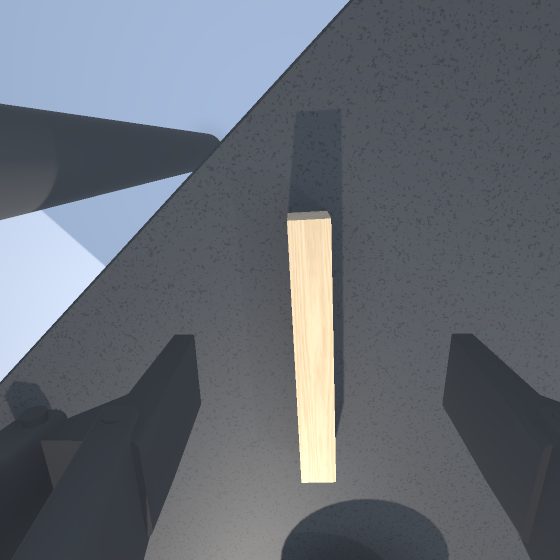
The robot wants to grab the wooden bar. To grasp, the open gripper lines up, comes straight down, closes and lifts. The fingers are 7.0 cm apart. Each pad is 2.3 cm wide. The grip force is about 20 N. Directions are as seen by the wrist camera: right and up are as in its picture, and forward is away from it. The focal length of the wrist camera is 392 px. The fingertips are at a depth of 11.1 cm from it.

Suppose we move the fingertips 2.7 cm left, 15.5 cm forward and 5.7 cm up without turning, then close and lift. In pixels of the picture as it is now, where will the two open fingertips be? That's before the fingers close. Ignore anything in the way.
(206, 234) and (309, 232)

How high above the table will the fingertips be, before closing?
1.3 cm

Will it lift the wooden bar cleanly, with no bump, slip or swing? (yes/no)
no
